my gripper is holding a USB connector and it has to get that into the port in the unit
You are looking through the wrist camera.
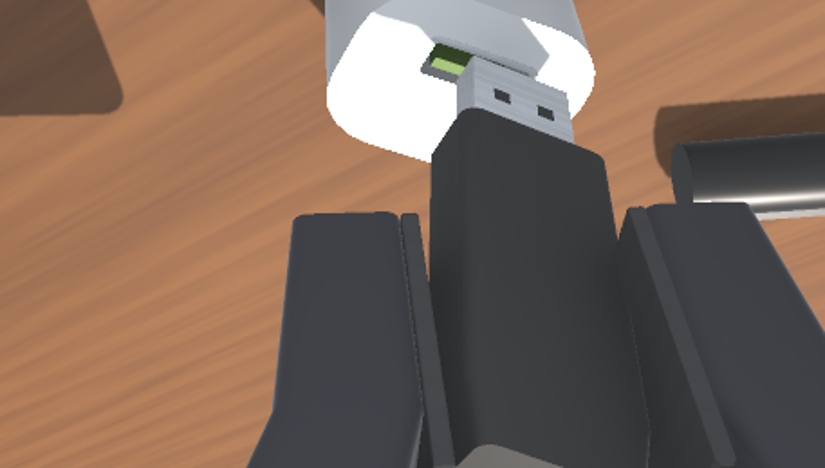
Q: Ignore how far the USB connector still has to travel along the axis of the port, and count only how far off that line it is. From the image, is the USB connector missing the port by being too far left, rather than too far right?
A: No
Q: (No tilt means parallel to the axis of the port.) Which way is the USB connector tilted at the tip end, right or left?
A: Right
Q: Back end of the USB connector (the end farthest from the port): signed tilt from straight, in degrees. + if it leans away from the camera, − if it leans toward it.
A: -4°
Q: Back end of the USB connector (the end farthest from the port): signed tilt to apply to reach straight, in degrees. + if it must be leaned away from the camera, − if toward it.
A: 4°
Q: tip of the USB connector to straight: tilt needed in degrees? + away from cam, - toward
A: -4°
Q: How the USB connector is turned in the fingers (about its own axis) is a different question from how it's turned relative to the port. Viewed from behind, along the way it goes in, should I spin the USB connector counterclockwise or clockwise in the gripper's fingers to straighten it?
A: counterclockwise
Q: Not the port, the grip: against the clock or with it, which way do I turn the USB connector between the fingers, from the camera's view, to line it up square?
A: against
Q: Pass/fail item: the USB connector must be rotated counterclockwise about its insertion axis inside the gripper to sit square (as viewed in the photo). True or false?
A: True
